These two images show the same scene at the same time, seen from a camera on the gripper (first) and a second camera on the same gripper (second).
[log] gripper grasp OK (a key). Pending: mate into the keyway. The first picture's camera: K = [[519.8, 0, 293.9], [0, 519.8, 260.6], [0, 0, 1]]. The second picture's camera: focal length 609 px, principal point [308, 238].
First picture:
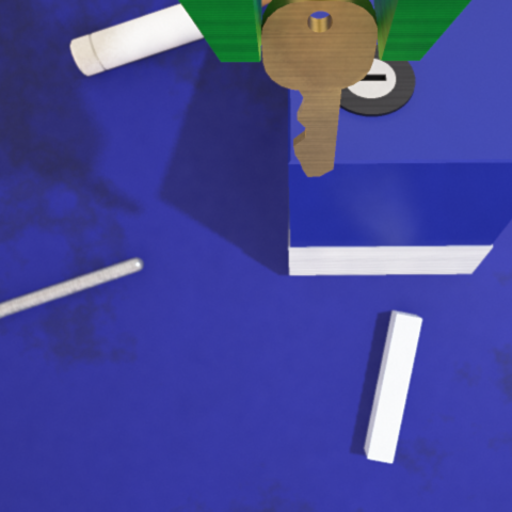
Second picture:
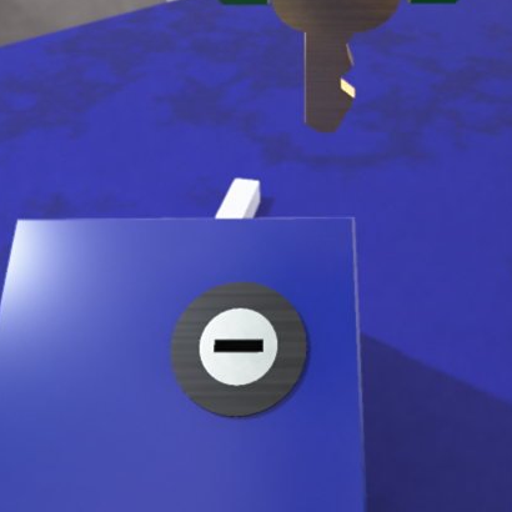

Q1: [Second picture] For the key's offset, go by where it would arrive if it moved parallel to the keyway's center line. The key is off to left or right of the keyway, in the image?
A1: Right
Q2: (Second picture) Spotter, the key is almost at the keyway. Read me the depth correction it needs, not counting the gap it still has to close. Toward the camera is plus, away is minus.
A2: +39.1 mm
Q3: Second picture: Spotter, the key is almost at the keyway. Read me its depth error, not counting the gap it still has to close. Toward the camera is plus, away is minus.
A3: -39.1 mm
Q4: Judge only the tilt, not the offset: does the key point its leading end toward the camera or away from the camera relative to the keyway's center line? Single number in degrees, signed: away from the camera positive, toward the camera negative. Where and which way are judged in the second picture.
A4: 0
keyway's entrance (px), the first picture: [369, 77]
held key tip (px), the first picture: [313, 173]
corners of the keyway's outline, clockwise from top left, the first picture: [352, 74], [386, 74], [386, 81], [353, 81]
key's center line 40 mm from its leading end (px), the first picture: [318, 34]
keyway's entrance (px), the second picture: [238, 345]
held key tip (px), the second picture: [327, 128]
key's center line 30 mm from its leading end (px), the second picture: [333, 20]
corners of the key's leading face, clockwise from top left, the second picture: [320, 124], [333, 124], [334, 132], [320, 132]
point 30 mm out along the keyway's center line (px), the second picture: [217, 297]
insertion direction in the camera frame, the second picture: [0.00, 0.40, 0.92]
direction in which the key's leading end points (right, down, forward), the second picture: [-0.01, 0.39, 0.92]
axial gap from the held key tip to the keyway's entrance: 13.0 mm
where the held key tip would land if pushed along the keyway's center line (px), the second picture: [325, 161]
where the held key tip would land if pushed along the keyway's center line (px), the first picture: [311, 201]
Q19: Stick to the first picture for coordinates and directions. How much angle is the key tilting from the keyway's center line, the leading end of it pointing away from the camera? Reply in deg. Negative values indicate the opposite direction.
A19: 0
